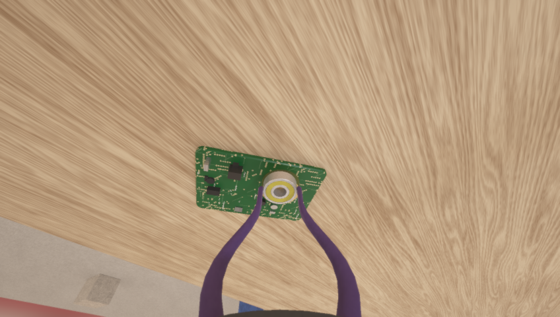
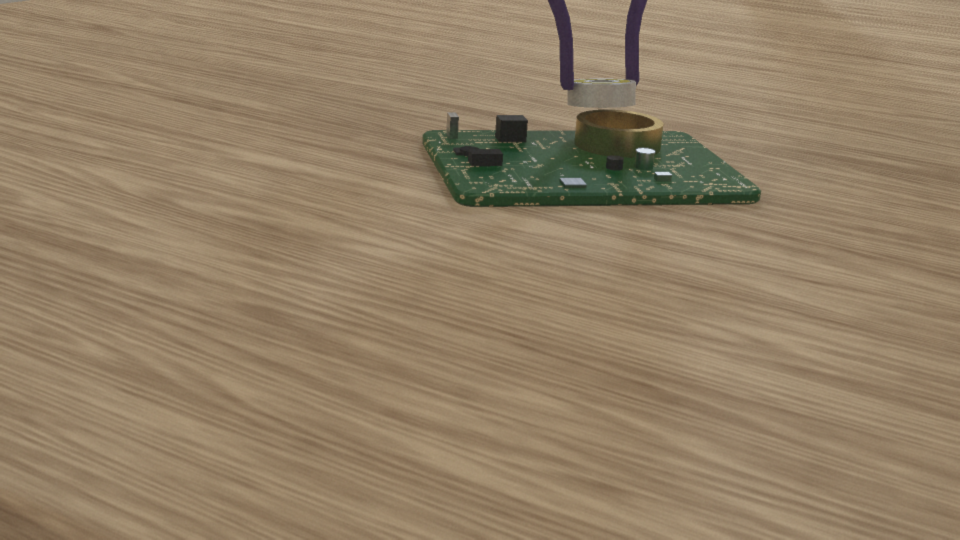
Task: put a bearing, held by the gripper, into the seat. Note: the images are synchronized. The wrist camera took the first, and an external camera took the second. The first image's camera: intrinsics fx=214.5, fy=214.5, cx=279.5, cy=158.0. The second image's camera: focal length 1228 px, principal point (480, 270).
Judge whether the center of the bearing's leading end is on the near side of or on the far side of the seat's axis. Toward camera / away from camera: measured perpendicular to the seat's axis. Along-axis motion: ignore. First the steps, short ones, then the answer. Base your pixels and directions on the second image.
The second image: leading end at (601, 104), seat at (619, 120)
The first image: leading end at (279, 184), seat at (280, 191)
Let g be the gap along the axis, d the offset away from the second image's camera, and s the offset to the right in the second image
s ≈ -7.2 mm
In the second image it looks 5.1 mm out along the axis: 0.97 g + 0.24 d = 5.1
In the first image it looks -5.5 mm out along the axis: 0.79 g - 0.52 d + 0.33 s = -5.5
Solving: g = 2.7 mm, d = 10.2 mm
Answer: Far side
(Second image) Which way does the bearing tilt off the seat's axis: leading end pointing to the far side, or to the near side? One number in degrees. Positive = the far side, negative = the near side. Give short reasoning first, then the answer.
Leading end at (601, 104)
10 mm back along its center line: (601, 76)
If it were straight, that would be at (603, 77)
The difference has a component of 0.7 px to the far side
At about 0.57 px/mm, that's 0.7 / 0.57 = 1.2 mm
Its tail end leans asin(1.2 / 10) = 7° that way, so its leading end points to the near side
Answer: -7
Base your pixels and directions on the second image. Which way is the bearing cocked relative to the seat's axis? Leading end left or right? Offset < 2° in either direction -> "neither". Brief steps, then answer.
Leading end at (601, 104)
10 mm back along its center line: (601, 76)
If it were straight, that would be at (603, 77)
The difference has a component of 2.1 px left
At about 2.75 px/mm, that's 2.1 / 2.75 = 0.8 mm
Its tail end leans asin(0.8 / 10) = 5° that way, so its leading end points right
Answer: Right
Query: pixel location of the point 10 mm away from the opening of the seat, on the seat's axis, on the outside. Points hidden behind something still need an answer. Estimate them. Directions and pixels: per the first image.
(280, 202)
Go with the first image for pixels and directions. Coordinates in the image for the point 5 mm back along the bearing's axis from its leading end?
(279, 188)
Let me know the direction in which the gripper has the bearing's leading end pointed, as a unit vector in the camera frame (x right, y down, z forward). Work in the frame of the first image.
[0.00, -0.56, 0.83]
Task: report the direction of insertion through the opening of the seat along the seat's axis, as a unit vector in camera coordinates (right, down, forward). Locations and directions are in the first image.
[0.00, -0.68, 0.73]
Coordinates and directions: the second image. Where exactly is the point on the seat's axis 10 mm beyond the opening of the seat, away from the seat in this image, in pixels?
(622, 92)
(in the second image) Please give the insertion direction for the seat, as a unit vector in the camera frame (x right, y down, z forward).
[-0.06, 0.93, 0.36]
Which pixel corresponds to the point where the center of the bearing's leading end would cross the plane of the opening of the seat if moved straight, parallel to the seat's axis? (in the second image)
(600, 111)
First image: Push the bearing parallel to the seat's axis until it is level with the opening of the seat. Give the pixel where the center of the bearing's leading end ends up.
(279, 181)
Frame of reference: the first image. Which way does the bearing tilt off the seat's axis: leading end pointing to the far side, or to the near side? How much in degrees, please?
Far side, 9°
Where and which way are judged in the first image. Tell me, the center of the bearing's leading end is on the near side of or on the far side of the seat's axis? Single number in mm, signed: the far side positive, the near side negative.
-12.5
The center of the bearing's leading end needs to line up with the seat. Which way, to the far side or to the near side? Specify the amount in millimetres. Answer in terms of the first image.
Far side, 12.5 mm
